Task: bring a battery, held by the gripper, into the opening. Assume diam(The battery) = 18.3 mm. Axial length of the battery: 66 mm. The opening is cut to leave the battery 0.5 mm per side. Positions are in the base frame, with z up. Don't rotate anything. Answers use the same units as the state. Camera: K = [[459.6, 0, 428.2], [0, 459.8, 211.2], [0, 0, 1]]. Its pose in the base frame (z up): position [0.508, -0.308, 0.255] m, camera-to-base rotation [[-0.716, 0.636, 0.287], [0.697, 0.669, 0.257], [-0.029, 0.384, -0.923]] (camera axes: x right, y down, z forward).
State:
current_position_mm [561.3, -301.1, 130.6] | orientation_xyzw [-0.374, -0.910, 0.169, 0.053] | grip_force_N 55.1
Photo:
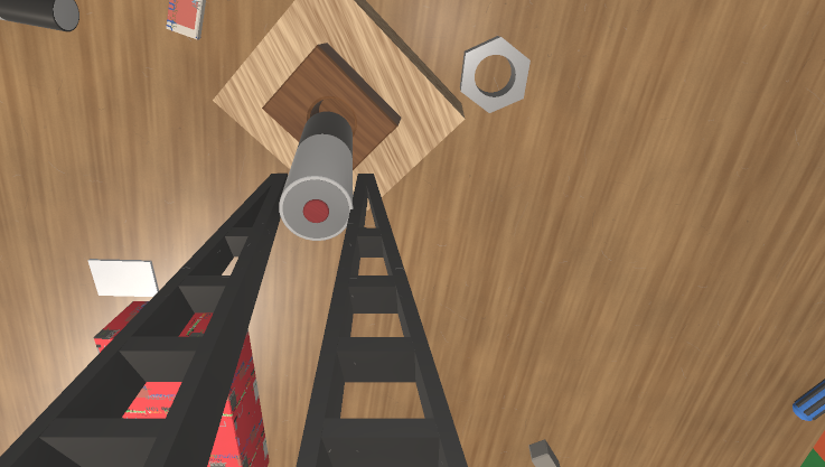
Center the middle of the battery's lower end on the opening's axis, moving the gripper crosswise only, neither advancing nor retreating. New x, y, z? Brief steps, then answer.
Now at [561.3, -301.1, 130.6]
Move by [2.6, -2.9, 0.0]
x: 561.3 + 2.6 = 563.9
y: -301.1 - 2.9 = -304.0
z: 130.6 + 0.0 = 130.6
So: [563.9, -304.0, 130.6]
